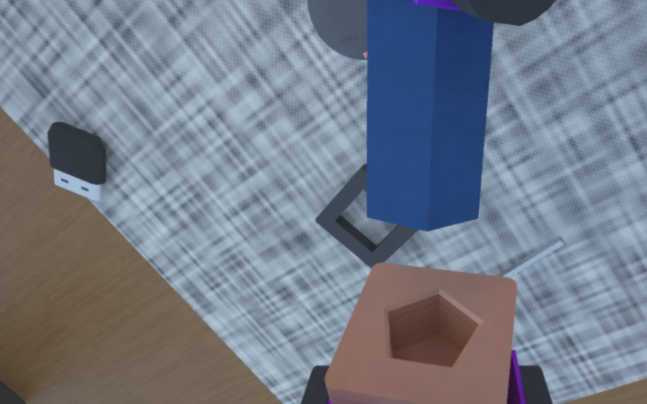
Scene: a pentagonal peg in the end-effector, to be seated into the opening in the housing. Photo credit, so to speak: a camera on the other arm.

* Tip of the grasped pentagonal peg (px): [421, 212]
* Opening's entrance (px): [429, 327]
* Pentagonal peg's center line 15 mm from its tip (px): [426, 102]
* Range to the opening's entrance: 8.8 cm
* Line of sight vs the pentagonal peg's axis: 73 degrees
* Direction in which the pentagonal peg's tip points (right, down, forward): [-0.05, 0.94, 0.32]
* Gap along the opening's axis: 26.0 mm
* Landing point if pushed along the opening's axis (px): [426, 334]
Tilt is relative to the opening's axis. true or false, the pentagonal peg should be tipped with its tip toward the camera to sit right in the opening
false
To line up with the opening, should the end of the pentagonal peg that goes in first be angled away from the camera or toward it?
away
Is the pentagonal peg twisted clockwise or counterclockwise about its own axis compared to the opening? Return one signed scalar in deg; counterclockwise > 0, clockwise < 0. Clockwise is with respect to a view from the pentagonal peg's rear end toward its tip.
-19
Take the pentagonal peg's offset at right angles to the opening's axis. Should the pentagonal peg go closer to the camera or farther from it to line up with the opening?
Farther
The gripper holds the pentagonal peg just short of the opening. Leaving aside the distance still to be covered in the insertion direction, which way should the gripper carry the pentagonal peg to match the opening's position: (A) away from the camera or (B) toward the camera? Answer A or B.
A
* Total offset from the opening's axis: 1.7 mm
